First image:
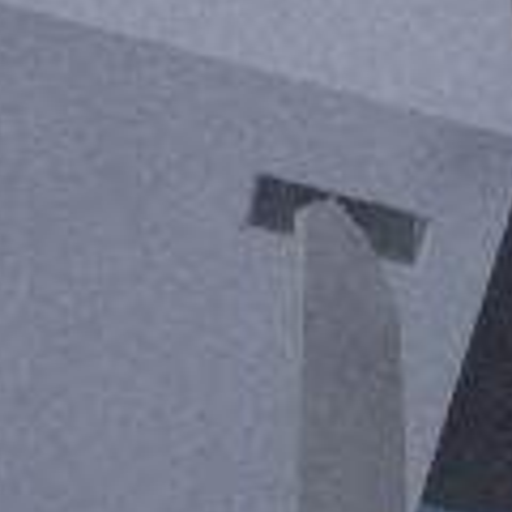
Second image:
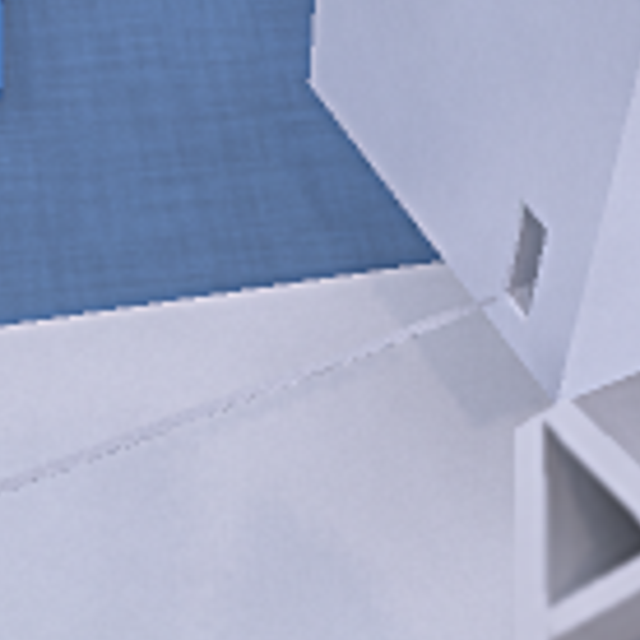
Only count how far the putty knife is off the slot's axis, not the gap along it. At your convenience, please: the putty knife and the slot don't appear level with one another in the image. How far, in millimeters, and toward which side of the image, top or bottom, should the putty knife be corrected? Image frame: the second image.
Toward the top, 2.6 mm
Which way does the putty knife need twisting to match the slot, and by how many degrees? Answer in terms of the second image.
Counterclockwise, 35°
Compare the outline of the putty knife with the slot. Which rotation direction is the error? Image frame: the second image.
Clockwise
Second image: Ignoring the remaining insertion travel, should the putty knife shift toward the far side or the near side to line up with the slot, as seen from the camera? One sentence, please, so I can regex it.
It should shift toward the far side.
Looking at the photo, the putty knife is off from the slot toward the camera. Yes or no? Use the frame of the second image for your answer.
Yes
